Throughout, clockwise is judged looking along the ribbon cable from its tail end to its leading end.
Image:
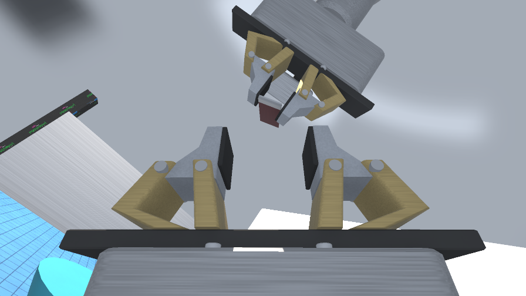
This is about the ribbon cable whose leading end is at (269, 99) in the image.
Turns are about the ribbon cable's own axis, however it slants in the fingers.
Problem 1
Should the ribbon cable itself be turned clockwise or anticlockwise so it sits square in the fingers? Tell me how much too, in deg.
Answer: anticlockwise, 12°
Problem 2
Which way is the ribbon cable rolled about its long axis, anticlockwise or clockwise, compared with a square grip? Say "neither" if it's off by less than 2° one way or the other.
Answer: clockwise
